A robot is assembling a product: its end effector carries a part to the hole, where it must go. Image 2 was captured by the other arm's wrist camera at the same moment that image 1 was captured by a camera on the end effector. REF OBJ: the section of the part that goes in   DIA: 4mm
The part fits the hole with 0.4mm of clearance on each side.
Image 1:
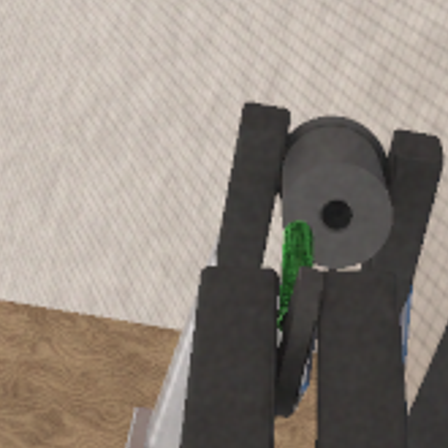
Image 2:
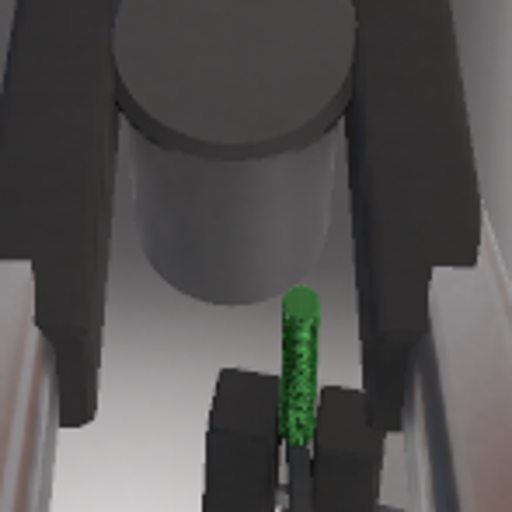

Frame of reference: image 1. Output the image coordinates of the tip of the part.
(298, 233)
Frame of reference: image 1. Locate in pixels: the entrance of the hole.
(337, 216)
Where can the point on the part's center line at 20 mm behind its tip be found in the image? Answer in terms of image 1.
(297, 282)
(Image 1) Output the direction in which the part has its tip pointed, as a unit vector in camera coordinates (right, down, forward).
[0.04, -0.20, 0.98]
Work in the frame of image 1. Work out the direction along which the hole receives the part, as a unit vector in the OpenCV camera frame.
[0.03, -0.21, 0.98]
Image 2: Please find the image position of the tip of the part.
(301, 302)
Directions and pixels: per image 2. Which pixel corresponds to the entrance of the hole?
(231, 213)
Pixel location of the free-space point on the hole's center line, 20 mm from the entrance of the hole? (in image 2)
(231, 313)
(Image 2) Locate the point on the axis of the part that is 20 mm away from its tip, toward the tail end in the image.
(298, 382)
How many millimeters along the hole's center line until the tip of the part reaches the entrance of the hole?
26.4 mm
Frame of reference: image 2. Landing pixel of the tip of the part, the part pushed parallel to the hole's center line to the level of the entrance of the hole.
(311, 170)
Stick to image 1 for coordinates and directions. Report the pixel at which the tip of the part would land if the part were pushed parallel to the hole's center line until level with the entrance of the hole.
(296, 181)
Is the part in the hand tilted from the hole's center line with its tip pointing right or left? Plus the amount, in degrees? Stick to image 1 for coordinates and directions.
right, 1 degree
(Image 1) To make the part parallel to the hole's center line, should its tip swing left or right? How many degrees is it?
left, 1 degree
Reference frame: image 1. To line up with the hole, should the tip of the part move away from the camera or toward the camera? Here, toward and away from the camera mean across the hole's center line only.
away
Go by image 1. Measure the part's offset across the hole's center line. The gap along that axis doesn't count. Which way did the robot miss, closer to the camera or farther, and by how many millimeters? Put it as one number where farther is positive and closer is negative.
-6.0 mm
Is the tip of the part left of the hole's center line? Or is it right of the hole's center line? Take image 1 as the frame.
left
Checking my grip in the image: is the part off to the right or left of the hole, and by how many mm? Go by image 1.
Left, 5.8 mm
